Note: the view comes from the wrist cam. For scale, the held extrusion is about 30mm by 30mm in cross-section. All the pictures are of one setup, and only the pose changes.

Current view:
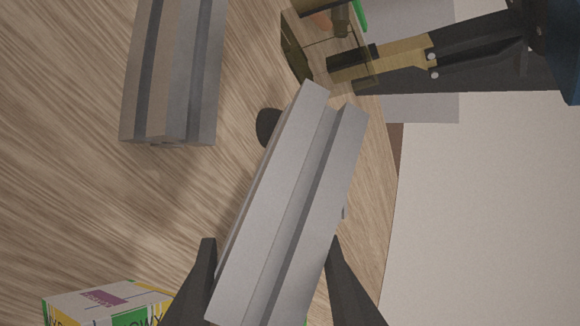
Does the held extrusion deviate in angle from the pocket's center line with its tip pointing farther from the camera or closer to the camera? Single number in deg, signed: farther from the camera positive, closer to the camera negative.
-3
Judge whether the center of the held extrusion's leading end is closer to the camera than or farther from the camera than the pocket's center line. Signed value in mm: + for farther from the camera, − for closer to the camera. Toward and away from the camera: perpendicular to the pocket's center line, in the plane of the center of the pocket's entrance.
2
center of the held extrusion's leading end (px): (323, 113)
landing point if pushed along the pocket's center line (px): (318, 73)
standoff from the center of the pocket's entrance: 28 mm

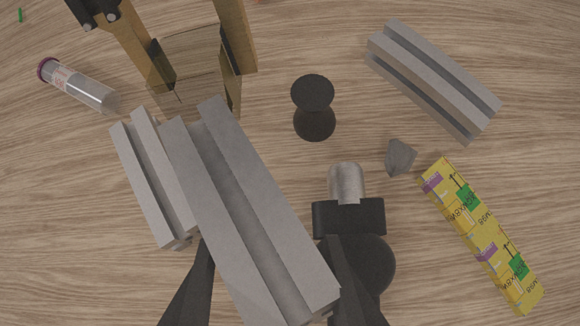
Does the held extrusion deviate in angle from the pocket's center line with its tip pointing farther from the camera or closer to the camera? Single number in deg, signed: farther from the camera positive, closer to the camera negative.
10
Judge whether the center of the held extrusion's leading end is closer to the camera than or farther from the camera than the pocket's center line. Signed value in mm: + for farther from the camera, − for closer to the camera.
-6
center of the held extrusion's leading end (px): (199, 131)
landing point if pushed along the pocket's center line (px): (203, 96)
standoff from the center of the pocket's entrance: 23 mm
